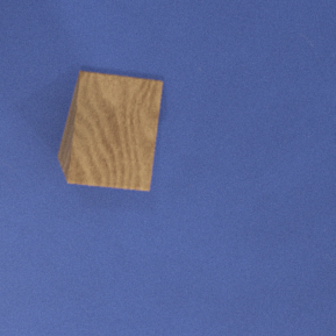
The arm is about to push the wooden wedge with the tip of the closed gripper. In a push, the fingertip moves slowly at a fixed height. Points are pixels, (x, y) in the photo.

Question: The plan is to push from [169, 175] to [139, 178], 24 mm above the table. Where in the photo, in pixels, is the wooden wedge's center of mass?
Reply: [108, 139]

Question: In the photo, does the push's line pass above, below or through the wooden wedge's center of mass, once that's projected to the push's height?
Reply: Below it

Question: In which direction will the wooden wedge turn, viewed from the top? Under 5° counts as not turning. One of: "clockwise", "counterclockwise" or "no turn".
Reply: clockwise
